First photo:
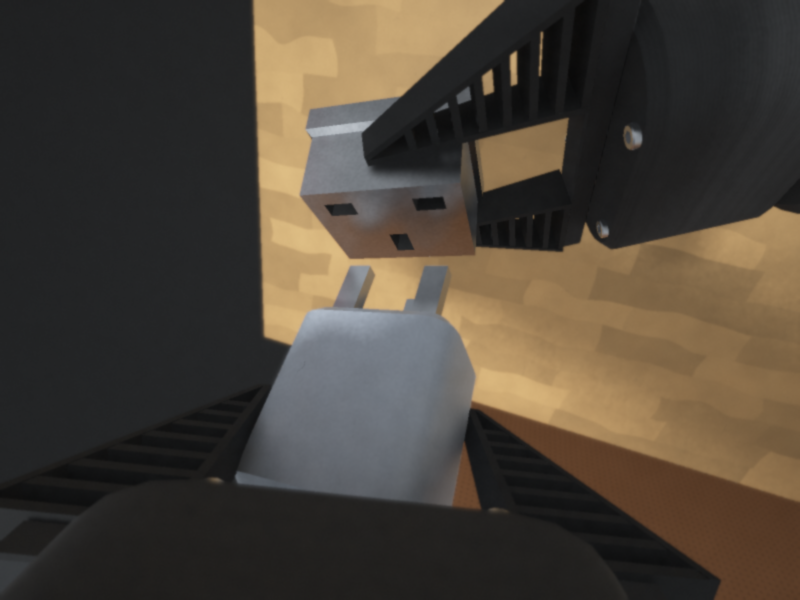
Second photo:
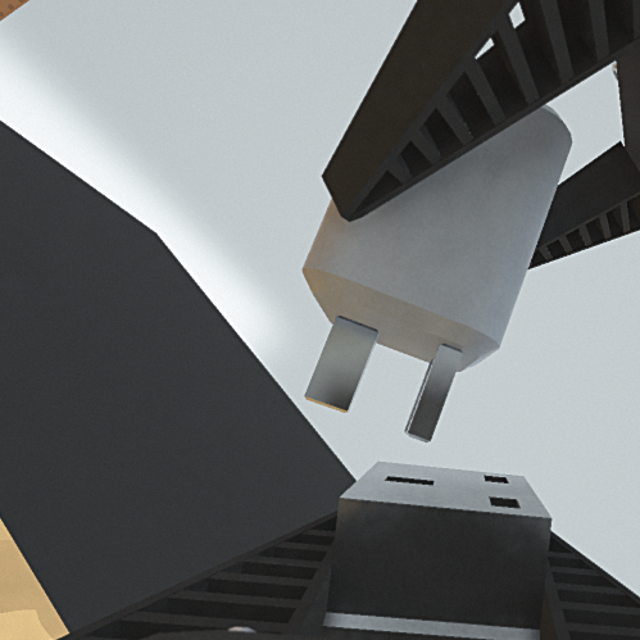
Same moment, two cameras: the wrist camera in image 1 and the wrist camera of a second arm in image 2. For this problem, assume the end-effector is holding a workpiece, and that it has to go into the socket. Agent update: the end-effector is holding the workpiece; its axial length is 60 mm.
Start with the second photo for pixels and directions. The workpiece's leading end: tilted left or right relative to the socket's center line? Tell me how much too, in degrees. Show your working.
Leading end at (365, 420)
50 mm back along its center line: (457, 180)
If it were straight, that would be at (396, 152)
The difference has a component of 63.7 px right
At about 5.32 px/mm, that's 63.7 / 5.32 = 12.0 mm
Its rear end leans asin(12.0 / 50) = 14° that way, so its leading end points left
Answer: Left, 14°
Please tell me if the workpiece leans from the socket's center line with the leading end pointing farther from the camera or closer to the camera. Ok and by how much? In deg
Closer, 5°
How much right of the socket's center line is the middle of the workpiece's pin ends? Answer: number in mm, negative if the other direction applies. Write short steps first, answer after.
Leading end at (365, 420), socket at (449, 484)
Gap along the axis ≈ 10.4 mm
Pushed straight in, it lands at (359, 476)
Its miss has a component of 90.7 px left
Scale that way ≈ 5.42 px/mm
Offset = 90.7 / 5.42 = 16.7 mm
Answer: -16.7
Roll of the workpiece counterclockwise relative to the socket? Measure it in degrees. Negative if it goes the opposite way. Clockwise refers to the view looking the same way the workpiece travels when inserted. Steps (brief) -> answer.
Across its leading end, its midline runs from (304, 399) to (424, 441)
Matched to the socket, that would run from (306, 399) to (424, 441)
So it's rolled about 6° counterclockwise
Answer: 6
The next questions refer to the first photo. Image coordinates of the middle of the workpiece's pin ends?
(409, 290)
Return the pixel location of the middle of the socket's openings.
(394, 227)
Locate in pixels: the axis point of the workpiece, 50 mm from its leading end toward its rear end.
(353, 470)
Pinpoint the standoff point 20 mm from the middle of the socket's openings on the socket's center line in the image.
(386, 299)
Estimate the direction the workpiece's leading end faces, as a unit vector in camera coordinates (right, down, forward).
[0.26, -0.81, 0.52]
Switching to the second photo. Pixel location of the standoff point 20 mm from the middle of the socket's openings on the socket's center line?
(461, 379)
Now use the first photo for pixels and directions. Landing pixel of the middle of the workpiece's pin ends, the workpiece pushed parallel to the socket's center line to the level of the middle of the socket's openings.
(413, 257)
